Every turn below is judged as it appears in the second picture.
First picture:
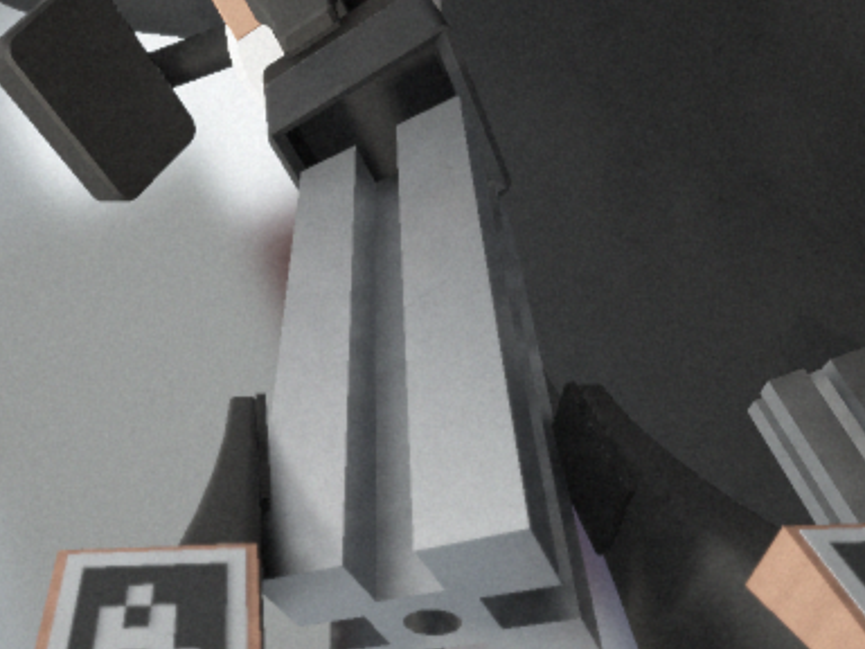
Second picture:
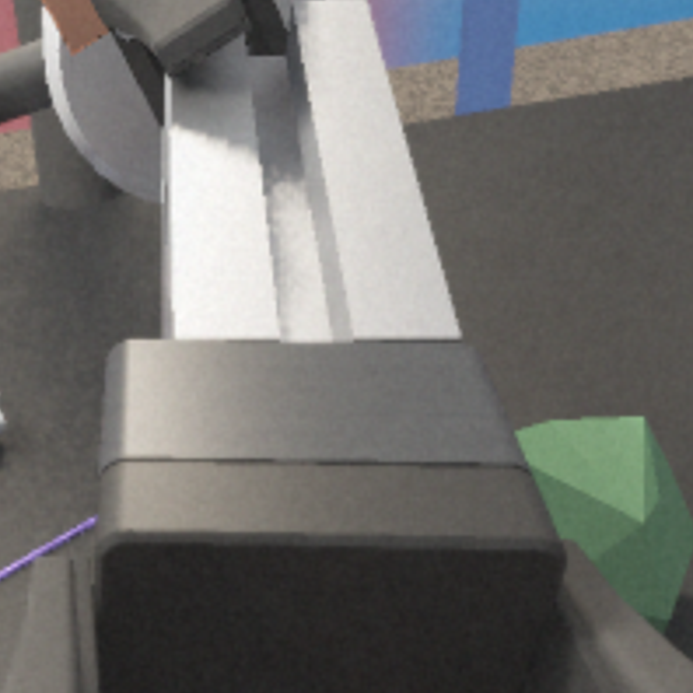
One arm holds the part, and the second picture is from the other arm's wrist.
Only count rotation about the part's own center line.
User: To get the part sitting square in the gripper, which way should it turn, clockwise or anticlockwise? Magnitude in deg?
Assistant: 30 deg anticlockwise
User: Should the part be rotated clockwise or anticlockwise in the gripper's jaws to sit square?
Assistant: Anticlockwise
